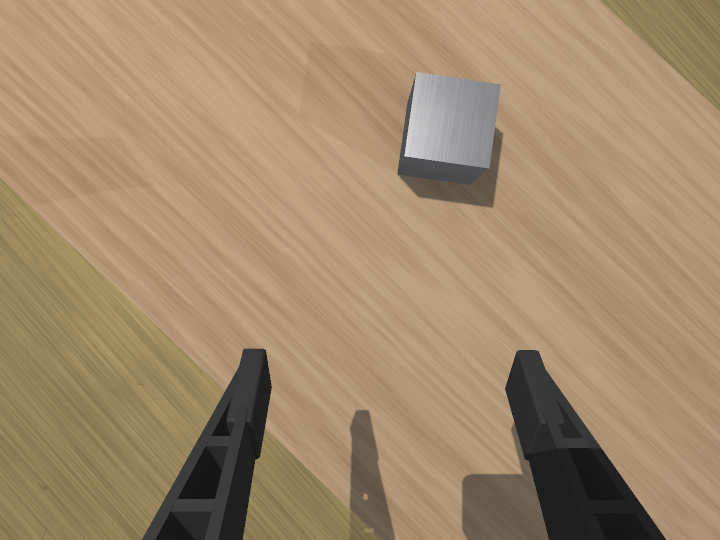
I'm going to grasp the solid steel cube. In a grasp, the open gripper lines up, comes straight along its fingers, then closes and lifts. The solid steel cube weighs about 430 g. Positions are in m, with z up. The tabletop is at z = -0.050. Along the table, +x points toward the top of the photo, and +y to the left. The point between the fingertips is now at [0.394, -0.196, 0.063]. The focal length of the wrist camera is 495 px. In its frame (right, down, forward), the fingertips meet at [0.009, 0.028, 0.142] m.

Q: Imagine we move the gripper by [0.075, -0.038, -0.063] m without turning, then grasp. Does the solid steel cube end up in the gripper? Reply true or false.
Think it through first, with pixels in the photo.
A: Open fingertips: [386, 161] and [551, 162]
Their height above the table: 0.050 m
Way in: clear.
Between the pads: nothing. They close 0.010 m short of it.
Answer: false

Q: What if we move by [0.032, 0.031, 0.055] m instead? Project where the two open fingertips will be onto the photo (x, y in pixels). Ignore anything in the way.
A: [40, 240] and [431, 243]

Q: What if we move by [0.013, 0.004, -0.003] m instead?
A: [257, 322] and [492, 324]
